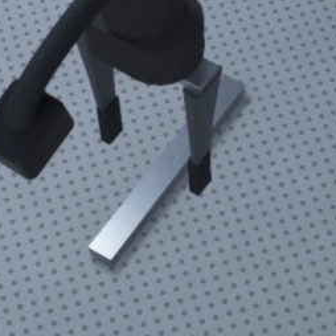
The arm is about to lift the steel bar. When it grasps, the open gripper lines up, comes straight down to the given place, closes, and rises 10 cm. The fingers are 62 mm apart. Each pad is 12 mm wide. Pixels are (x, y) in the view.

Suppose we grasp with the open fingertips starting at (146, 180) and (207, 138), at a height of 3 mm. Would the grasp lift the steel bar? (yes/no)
no
